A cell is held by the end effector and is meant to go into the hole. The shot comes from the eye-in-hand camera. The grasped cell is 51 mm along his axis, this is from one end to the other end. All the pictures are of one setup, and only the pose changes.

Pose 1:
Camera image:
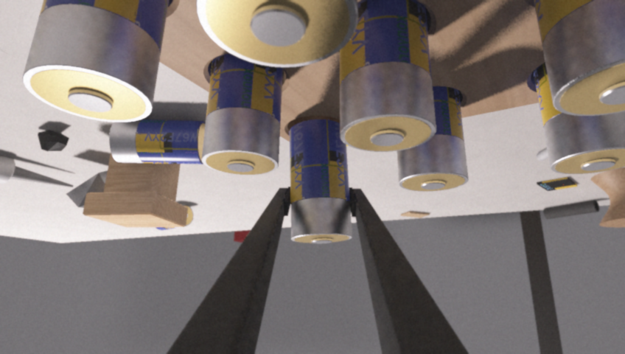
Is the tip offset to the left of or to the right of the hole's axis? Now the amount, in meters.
0.000 m
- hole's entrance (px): x=316, y=130
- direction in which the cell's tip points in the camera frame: [-0.03, -0.96, 0.29]

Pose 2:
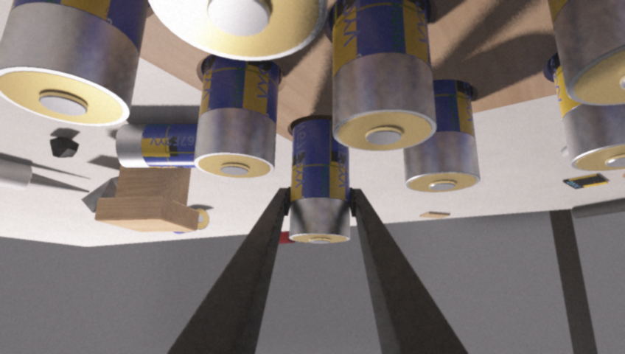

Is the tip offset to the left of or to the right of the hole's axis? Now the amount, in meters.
0.000 m
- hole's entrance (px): x=321, y=130
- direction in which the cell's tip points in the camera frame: [0.02, -0.95, 0.30]

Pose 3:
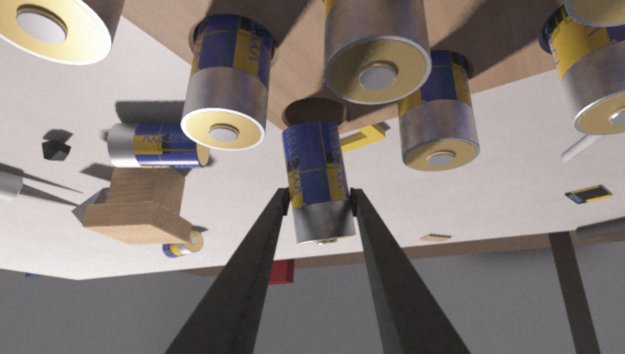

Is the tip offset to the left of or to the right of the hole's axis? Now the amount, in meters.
0.003 m left
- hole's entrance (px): x=315, y=117
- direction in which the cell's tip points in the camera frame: [-0.15, -0.97, 0.19]
